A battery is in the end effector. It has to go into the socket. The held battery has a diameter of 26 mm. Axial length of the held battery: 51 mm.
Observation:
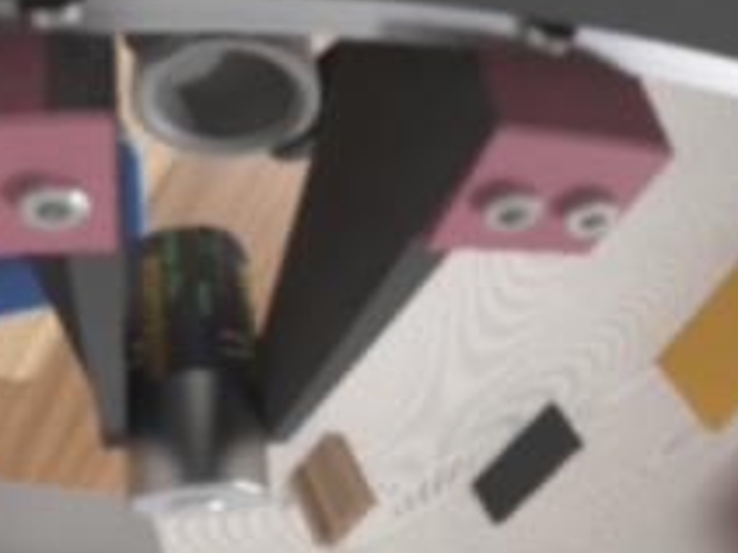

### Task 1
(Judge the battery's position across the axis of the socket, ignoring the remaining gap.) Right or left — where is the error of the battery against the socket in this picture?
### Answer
Left
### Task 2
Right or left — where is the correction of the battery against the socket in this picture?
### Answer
Right
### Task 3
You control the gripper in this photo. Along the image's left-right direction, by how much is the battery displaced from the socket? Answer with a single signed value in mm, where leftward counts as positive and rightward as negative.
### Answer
+8.1 mm
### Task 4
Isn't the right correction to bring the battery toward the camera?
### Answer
Yes
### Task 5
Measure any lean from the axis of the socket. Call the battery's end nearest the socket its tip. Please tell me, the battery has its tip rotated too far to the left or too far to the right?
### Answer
Too far to the left.
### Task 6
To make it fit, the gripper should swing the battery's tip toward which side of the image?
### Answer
Right
